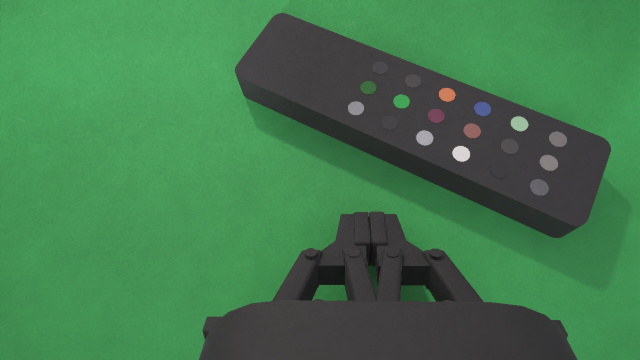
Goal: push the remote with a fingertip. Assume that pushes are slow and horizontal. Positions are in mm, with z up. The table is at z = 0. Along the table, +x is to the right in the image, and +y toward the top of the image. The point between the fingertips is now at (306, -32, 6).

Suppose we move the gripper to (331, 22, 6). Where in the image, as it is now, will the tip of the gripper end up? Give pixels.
(419, 110)

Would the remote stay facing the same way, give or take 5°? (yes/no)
no
